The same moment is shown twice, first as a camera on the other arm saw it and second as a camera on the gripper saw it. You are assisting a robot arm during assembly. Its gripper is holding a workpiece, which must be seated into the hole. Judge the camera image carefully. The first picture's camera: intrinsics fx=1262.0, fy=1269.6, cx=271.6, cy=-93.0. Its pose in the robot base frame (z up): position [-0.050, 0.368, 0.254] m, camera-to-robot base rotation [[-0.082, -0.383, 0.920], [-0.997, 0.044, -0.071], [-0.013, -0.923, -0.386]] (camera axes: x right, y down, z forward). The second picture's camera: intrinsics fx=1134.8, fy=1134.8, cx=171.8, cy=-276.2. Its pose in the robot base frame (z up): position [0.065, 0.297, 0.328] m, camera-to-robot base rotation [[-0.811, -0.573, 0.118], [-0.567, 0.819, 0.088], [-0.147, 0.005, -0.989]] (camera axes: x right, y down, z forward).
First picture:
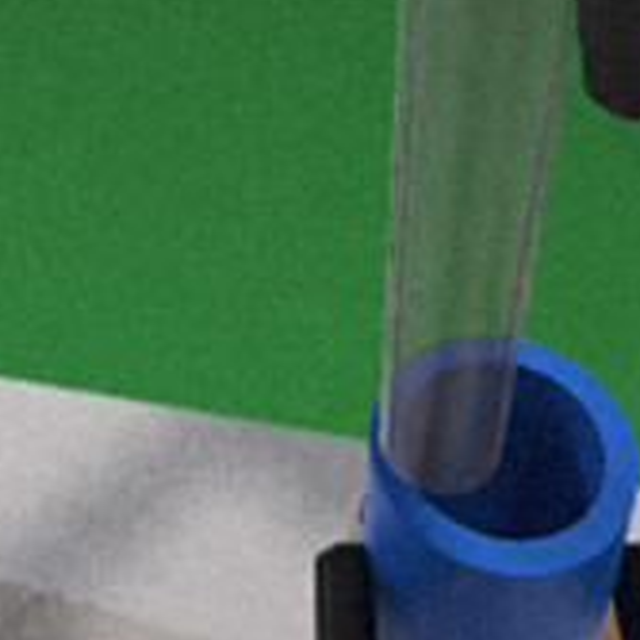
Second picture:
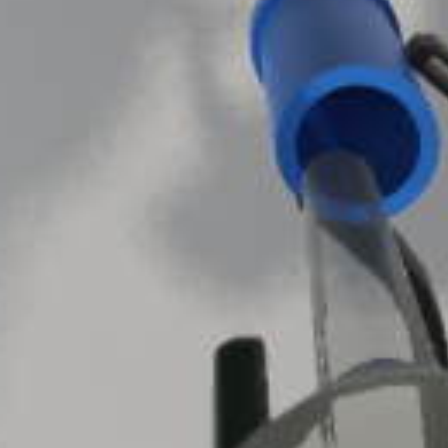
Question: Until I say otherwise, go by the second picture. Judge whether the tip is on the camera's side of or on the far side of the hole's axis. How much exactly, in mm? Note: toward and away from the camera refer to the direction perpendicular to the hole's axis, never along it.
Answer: 4.0 mm to the far side
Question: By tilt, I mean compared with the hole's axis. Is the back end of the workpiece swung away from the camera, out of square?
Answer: No
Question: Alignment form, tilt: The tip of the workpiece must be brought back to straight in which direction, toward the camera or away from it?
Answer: The tip must be brought back 3° toward the camera.
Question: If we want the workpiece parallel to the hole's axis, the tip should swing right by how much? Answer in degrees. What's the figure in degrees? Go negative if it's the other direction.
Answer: -1
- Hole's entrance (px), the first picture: (502, 444)
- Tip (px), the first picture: (439, 441)
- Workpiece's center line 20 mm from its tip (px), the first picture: (460, 261)
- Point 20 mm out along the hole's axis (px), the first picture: (528, 279)
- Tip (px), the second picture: (338, 185)
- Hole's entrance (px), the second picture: (357, 145)
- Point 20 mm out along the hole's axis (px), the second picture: (382, 223)
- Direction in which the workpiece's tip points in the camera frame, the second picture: [0.05, -0.04, 1.00]
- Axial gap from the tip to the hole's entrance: 1.7 mm
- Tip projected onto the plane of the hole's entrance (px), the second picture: (336, 179)
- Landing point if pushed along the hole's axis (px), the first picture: (438, 454)
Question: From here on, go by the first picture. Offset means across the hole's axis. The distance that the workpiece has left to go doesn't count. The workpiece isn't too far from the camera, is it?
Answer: No, it isn't.
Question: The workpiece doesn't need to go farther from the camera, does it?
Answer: Yes, it does.
